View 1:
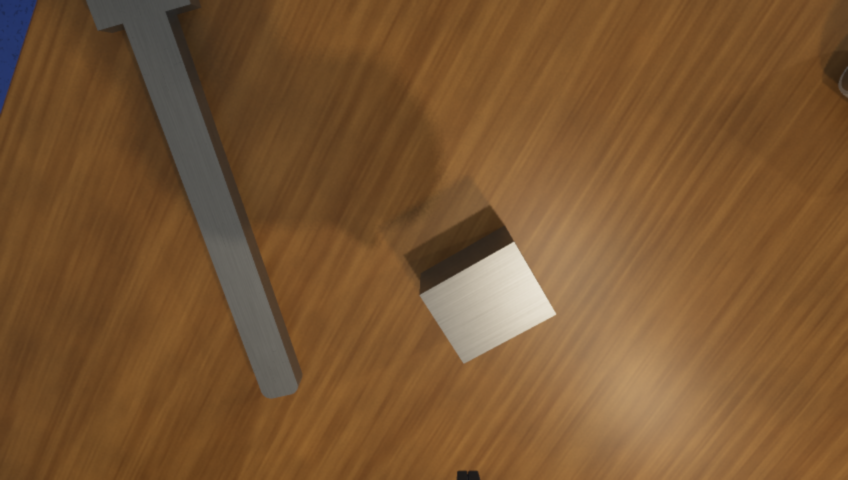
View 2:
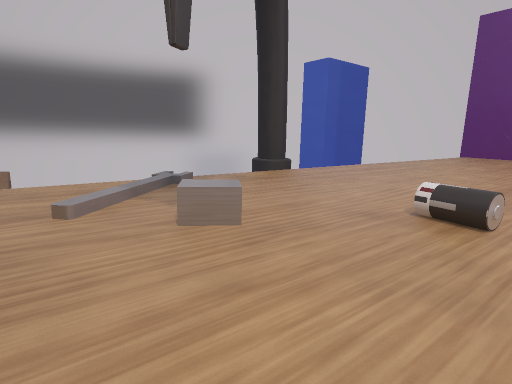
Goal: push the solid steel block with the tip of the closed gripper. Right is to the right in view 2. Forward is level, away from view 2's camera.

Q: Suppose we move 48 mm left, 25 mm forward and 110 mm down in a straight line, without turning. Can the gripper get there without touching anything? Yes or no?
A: Yes
